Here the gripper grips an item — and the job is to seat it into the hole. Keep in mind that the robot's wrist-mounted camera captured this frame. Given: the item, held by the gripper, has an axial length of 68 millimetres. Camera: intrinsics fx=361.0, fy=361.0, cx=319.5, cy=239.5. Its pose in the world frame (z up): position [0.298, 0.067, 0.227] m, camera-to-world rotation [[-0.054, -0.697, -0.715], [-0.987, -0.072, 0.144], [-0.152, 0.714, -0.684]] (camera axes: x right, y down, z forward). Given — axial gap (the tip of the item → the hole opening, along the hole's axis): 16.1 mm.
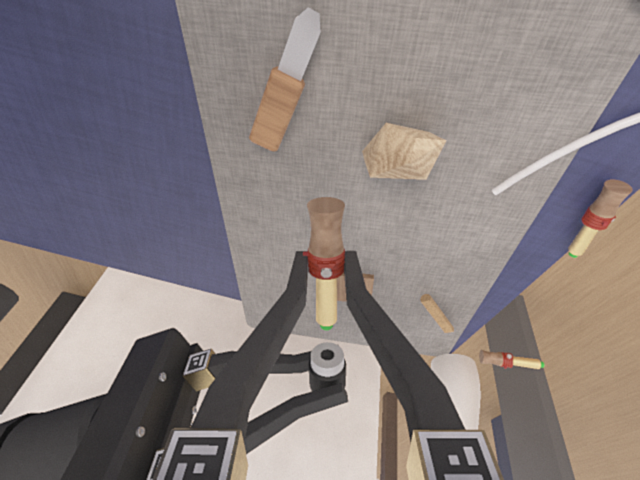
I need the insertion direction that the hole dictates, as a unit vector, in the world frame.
[-0.97, 0.00, 0.26]

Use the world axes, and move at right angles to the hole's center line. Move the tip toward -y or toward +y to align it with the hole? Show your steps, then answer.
Move to the right ≈ 0.4 mm, along [-0.04, -0.99, -0.14]
Move away from the viewer ≈ -4.3 mm, along [-0.25, 0.15, -0.96]
y: 0.4 × -0.99 + -4.3 × 0.15 = -1.0 mm
Answer: -y

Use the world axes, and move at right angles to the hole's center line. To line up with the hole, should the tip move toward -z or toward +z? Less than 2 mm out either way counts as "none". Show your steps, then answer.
Move to the right ≈ 0.4 mm, along [-0.04, -0.99, -0.14]
Move away from the viewer ≈ -4.3 mm, along [-0.25, 0.15, -0.96]
z: 0.4 × -0.14 + -4.3 × -0.96 = 4.1 mm
Answer: +z

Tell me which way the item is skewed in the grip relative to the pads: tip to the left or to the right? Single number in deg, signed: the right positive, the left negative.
0

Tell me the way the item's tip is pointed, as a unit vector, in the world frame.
[-0.97, 0.00, 0.26]

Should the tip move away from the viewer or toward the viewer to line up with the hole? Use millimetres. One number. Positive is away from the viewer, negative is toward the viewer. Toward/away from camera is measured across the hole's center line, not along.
-4.3

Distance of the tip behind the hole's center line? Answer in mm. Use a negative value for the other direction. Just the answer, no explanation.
4.3

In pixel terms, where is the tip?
(326, 326)

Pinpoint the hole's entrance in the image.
(327, 354)

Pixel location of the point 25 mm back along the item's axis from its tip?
(326, 287)

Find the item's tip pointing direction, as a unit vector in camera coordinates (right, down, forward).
[0.01, 0.86, 0.52]

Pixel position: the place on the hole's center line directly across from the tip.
(327, 332)

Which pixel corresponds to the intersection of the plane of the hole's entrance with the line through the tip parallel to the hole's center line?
(326, 348)

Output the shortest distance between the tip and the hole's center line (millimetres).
4.4
